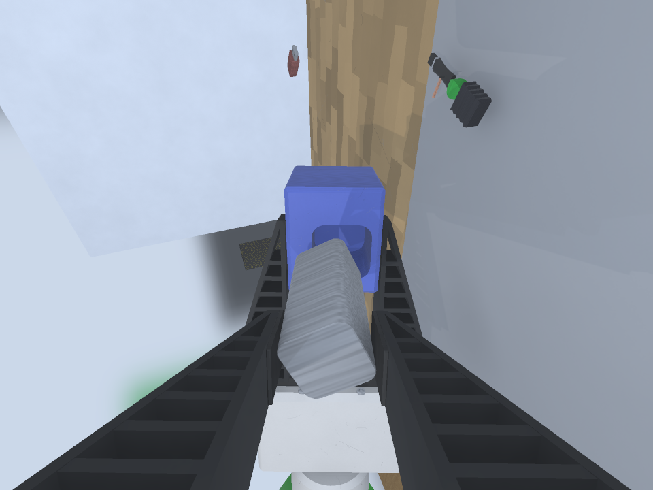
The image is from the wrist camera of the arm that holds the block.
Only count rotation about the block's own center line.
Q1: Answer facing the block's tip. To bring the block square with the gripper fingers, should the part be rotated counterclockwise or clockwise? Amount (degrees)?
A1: Counterclockwise, 27 degrees
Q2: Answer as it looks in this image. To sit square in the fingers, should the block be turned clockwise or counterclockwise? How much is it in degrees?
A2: Clockwise, 27 degrees
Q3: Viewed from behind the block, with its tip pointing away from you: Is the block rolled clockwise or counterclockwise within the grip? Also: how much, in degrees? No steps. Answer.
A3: Counterclockwise, 27 degrees
